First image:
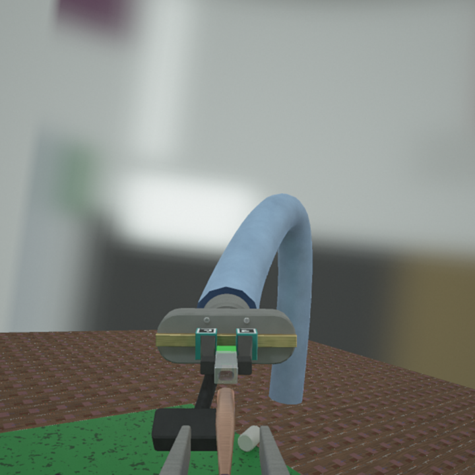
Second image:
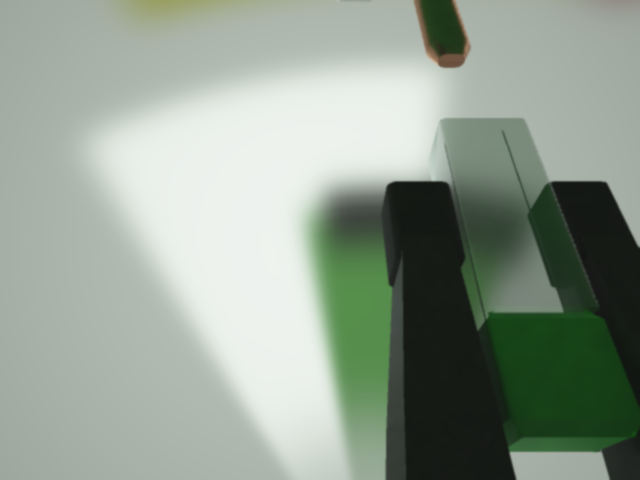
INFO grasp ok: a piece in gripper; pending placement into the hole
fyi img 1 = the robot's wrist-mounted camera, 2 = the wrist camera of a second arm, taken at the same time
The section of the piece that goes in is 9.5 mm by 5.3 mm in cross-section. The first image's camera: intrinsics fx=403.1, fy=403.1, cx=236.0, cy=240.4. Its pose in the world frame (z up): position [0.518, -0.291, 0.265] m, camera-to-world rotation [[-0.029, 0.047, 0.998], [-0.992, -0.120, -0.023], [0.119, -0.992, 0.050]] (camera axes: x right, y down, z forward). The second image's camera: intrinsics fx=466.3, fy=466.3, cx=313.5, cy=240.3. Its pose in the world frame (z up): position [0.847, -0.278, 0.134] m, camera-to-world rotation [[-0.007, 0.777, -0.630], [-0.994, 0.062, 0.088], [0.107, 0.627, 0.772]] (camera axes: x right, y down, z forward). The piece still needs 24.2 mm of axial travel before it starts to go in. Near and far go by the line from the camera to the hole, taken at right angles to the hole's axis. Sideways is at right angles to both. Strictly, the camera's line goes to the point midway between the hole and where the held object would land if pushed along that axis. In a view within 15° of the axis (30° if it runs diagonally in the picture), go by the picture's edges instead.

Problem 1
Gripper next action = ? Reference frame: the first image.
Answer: It's lined up and straight, so slide it straight in.
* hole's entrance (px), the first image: (226, 375)
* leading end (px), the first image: (225, 390)
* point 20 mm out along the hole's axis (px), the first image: (225, 387)
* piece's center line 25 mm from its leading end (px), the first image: (225, 409)
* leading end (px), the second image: (451, 61)
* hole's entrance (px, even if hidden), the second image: (474, 140)
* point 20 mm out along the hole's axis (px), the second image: (454, 73)
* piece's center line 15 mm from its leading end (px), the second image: (440, 22)
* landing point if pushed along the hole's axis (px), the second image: (474, 140)
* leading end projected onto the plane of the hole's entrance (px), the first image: (226, 375)
